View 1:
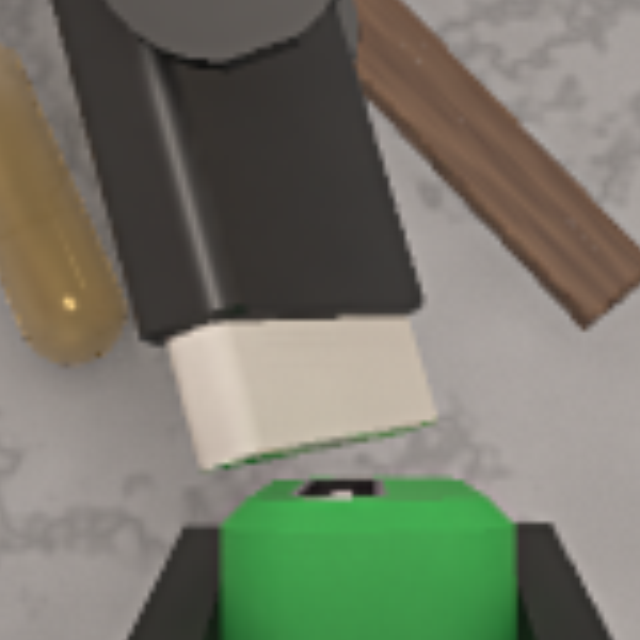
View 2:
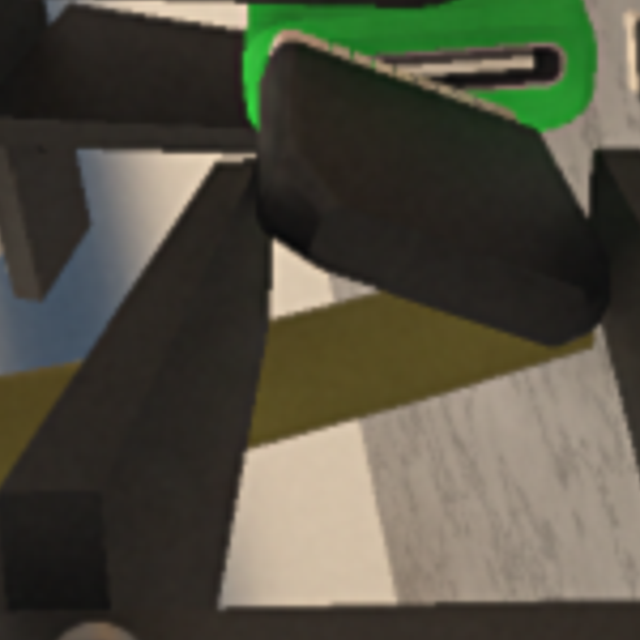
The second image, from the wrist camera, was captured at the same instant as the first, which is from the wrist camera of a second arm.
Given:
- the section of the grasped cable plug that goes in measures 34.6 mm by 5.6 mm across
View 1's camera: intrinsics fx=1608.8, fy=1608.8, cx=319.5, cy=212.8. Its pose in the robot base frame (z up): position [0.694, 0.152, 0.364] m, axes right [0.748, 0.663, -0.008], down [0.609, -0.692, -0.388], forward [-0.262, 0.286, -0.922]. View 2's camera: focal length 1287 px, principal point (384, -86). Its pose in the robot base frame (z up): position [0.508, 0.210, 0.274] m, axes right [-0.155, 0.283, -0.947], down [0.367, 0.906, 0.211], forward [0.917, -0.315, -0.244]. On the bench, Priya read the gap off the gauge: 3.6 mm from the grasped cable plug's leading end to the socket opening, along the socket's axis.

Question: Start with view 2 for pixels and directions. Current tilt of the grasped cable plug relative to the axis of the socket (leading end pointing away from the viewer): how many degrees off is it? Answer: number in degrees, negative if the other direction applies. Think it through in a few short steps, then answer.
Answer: Leading end at (394, 87)
50 mm back along its center line: (447, 269)
If it were straight, that would be at (423, 386)
The difference has a component of 99.1 px toward the viewer
At about 7.56 px/mm, that's 99.1 / 7.56 = 13.1 mm
Its tail end leans asin(13.1 / 50) = 15° that way, so its leading end points away from the viewer
=> 15
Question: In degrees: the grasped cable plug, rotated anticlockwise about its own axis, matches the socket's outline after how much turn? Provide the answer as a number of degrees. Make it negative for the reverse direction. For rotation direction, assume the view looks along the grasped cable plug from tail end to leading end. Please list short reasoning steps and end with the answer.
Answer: Across its leading end, its midline runs from (272, 43) to (512, 130)
Matched to the socket, that would run from (263, 100) to (523, 74)
So it's rolled about 27° clockwise
=> 27
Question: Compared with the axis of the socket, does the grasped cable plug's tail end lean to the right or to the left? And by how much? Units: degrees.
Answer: Right, 4°
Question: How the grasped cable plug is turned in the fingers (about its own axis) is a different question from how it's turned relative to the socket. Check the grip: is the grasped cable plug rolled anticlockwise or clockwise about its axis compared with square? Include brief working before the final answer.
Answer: Across its leading end, its midline runs from (272, 43) to (512, 130)
Square in the fingers, that would run from (263, 96) to (523, 78)
So it's rolled about 25° clockwise
=> Clockwise
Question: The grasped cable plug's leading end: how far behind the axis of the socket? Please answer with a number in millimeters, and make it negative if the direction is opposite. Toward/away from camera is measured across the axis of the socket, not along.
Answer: -0.9
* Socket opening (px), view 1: (341, 487)
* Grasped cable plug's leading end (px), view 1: (332, 445)
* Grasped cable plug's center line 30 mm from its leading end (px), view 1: (235, 102)
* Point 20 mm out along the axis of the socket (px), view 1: (338, 251)
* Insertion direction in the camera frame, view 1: [0.01, 0.99, -0.13]
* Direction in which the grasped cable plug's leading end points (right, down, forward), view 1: [0.27, 0.94, -0.19]
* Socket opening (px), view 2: (432, 72)
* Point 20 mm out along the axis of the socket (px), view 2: (445, 167)
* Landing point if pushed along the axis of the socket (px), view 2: (393, 72)
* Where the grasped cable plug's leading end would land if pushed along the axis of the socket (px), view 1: (332, 489)
